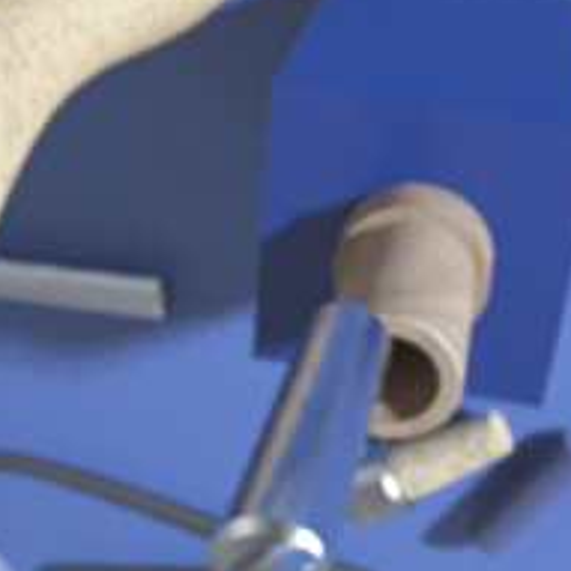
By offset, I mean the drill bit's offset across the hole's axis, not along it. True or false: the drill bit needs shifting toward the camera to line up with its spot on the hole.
False
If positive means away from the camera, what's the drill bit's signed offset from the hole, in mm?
-6.8 mm
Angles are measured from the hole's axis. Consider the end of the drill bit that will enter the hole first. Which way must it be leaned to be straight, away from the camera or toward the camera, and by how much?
Toward the camera, 4.9°
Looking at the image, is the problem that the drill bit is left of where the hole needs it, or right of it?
It's left of it.
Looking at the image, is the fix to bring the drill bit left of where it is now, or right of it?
The fix is to bring it right.
